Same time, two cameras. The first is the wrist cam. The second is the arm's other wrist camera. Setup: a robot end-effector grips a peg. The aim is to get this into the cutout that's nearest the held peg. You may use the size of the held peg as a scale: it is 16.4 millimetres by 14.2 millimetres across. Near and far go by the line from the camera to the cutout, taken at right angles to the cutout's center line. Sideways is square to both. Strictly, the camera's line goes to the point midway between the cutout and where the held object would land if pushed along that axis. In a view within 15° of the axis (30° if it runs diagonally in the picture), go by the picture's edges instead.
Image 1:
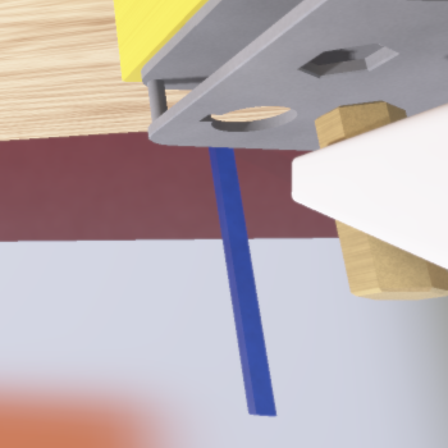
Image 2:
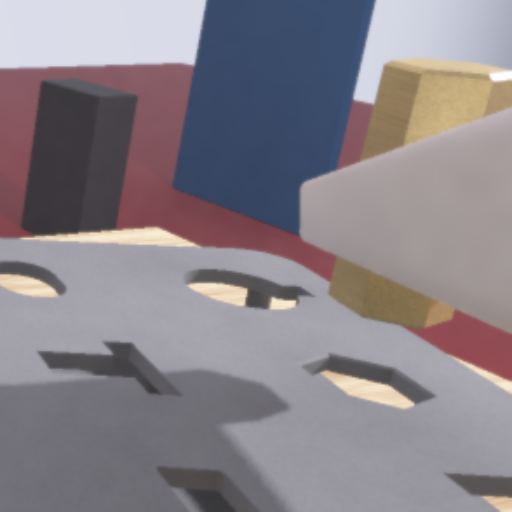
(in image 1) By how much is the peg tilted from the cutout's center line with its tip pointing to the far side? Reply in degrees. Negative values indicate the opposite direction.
0.4
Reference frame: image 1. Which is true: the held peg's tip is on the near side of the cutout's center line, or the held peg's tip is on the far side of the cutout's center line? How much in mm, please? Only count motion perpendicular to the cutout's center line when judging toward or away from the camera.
0.6 mm to the near side
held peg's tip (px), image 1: (357, 112)
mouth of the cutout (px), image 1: (346, 61)
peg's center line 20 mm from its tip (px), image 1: (377, 196)
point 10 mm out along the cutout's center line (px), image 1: (355, 100)
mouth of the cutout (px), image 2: (364, 379)
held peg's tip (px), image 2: (386, 309)
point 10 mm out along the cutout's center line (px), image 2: (377, 326)
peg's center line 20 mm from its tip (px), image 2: (416, 197)
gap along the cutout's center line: 13.3 mm
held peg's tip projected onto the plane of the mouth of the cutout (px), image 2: (368, 380)
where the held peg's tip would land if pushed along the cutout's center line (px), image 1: (345, 61)
